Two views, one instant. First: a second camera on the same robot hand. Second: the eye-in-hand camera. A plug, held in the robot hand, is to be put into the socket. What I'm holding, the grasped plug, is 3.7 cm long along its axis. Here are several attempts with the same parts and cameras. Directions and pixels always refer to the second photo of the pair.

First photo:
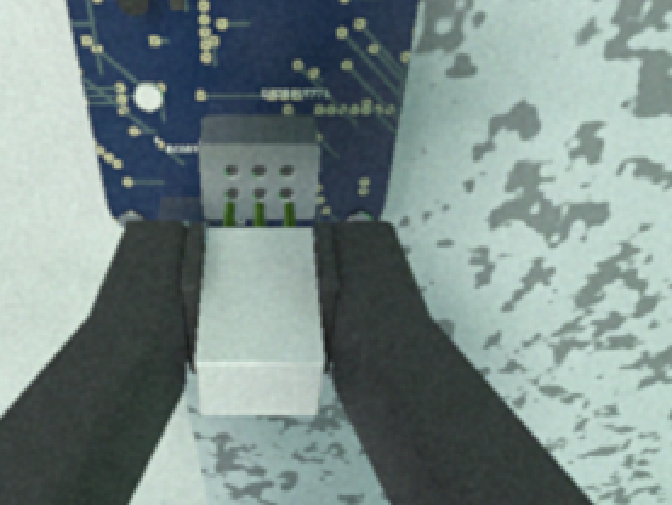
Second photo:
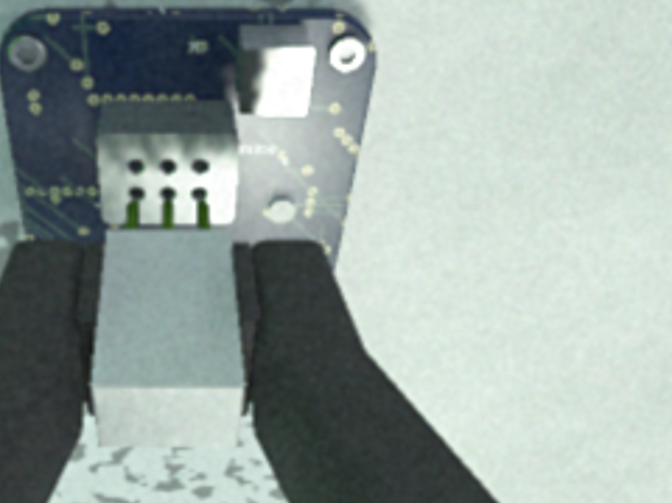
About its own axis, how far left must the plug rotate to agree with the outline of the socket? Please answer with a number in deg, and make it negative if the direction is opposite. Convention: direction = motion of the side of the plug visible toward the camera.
0

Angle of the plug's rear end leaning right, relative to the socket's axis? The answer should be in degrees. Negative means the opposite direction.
0

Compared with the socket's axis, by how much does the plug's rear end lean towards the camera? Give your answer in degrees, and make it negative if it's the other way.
0

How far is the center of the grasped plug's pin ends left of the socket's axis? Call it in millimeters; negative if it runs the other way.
0.0

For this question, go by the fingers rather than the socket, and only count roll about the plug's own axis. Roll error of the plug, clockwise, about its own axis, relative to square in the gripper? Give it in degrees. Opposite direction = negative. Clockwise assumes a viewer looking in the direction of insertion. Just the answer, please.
0

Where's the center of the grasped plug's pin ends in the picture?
(168, 219)

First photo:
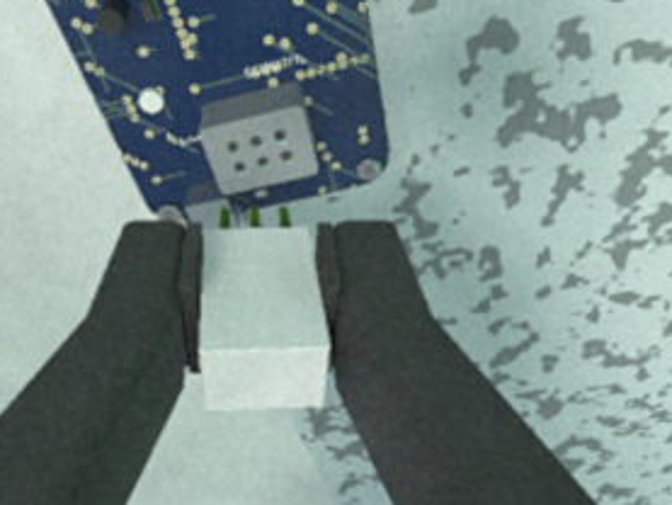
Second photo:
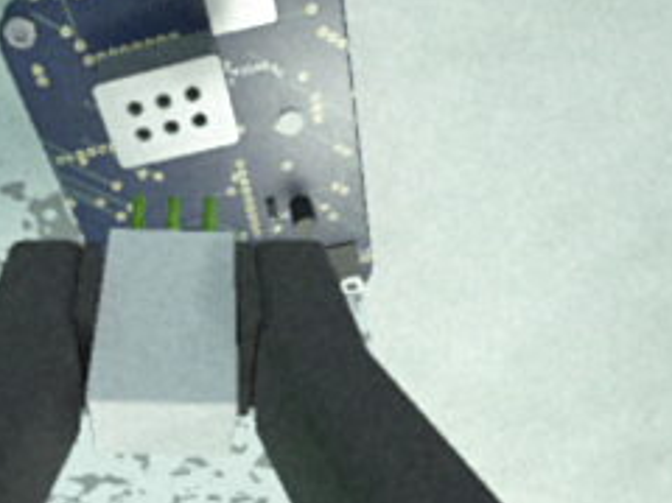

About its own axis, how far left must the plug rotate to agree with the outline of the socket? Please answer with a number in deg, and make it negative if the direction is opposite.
15

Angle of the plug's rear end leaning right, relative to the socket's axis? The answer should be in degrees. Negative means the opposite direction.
-3

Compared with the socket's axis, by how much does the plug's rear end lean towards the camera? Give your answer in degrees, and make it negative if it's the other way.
-5

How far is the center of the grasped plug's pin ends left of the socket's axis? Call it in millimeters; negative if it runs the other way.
-1.0

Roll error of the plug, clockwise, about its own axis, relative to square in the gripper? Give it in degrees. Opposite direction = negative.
0

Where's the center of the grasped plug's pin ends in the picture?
(174, 213)

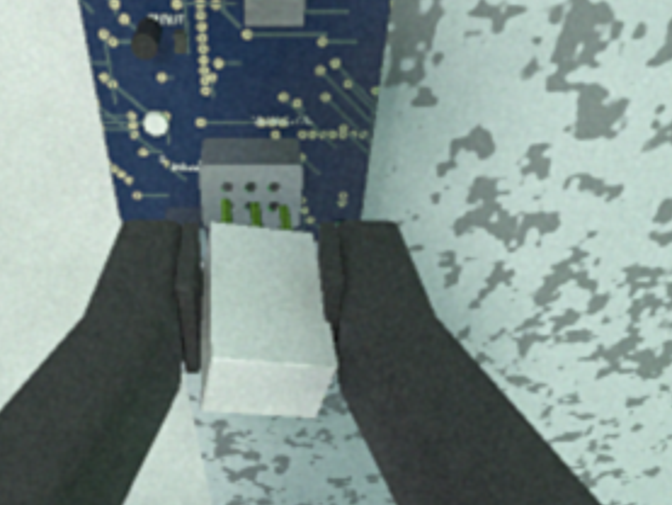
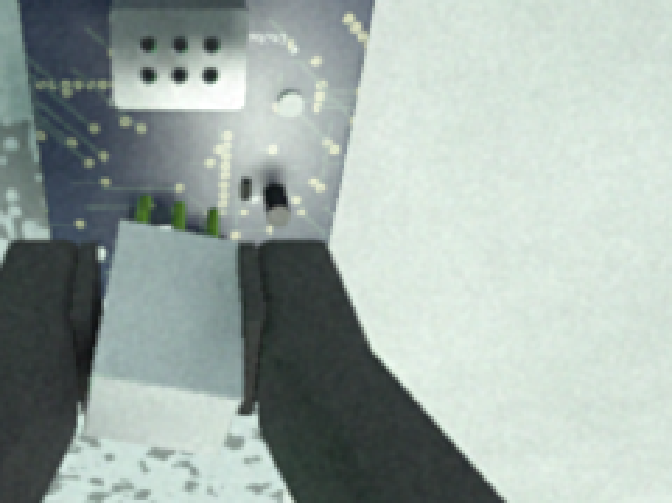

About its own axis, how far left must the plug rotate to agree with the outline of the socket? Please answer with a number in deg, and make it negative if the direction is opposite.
11

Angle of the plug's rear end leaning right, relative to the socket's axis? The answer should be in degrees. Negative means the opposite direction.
-3

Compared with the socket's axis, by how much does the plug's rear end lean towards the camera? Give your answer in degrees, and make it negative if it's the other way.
0

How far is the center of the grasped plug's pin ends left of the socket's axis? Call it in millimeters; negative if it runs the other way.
1.0

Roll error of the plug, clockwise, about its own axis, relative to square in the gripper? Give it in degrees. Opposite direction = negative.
11

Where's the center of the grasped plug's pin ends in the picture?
(176, 219)

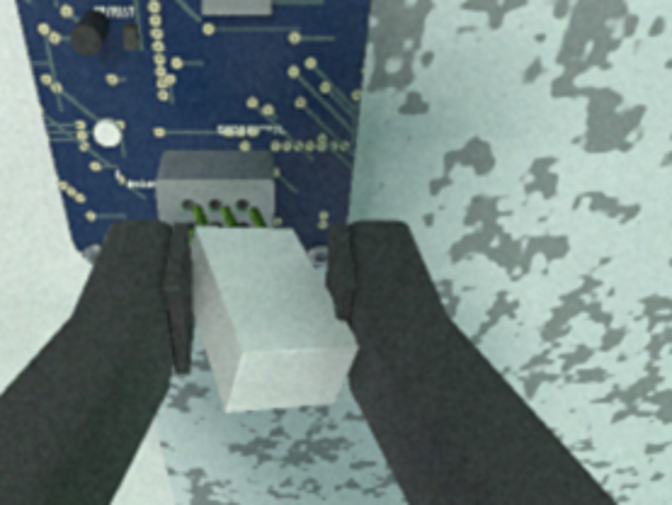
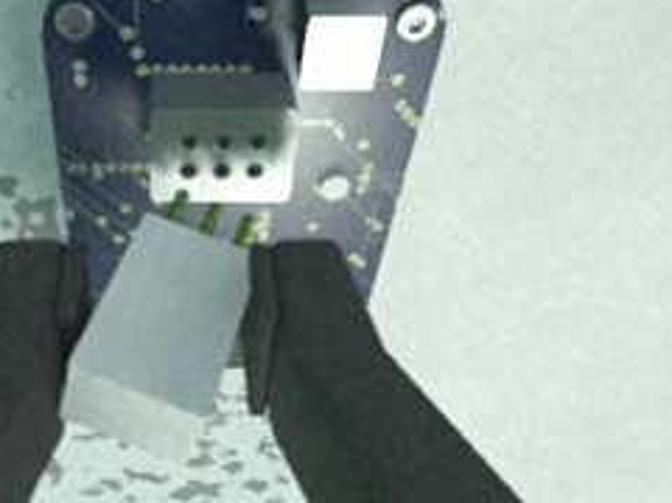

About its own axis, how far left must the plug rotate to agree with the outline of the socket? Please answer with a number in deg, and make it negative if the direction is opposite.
13

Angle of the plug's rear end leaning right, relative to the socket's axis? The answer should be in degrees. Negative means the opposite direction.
-17

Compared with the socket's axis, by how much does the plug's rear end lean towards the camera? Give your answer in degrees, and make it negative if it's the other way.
2

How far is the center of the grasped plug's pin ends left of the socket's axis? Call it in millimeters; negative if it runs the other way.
2.3

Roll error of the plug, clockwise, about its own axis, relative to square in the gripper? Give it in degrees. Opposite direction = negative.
13

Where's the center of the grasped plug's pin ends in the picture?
(211, 219)
